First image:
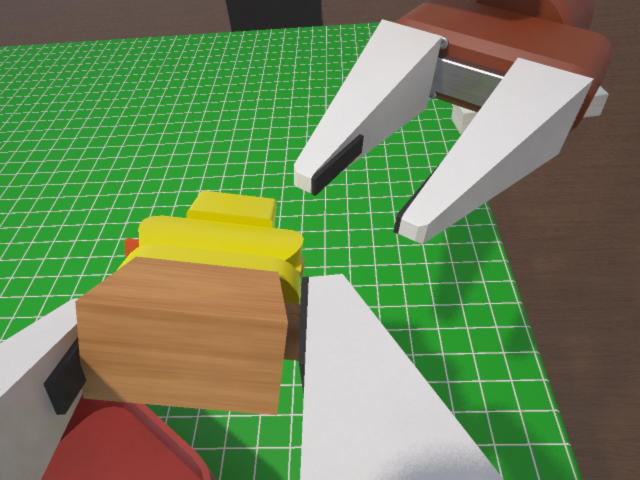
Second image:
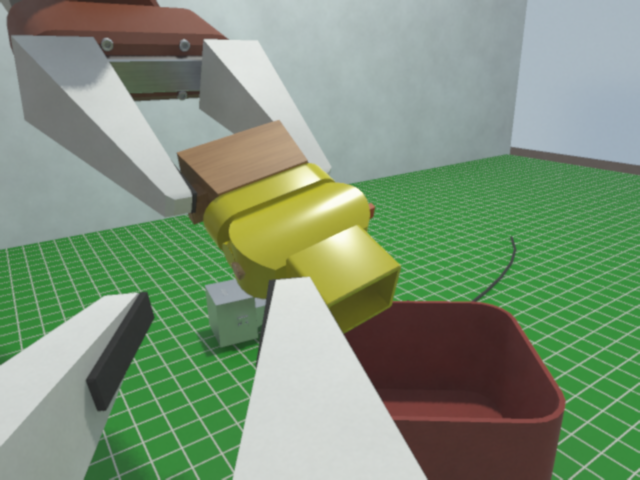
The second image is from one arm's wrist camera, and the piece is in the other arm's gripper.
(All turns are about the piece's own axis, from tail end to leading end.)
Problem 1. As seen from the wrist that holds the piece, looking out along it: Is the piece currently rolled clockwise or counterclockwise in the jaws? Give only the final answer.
Clockwise
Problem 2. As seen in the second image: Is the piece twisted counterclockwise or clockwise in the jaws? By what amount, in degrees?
Counterclockwise, 13°
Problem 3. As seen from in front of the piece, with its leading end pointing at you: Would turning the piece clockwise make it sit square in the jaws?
Yes
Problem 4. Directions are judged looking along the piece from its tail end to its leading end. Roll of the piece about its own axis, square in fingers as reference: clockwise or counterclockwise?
Clockwise
